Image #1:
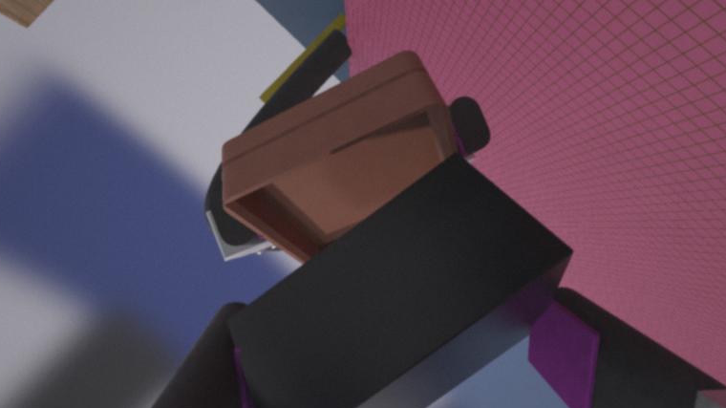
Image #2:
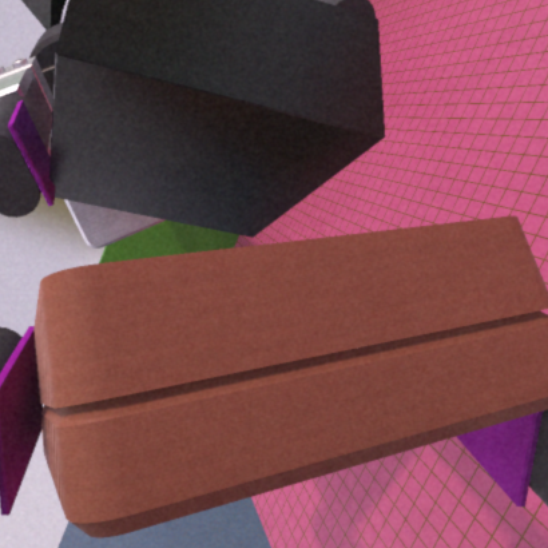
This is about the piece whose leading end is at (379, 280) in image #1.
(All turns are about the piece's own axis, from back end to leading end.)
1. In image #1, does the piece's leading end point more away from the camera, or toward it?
away
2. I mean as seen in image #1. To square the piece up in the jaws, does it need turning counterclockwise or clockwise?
clockwise
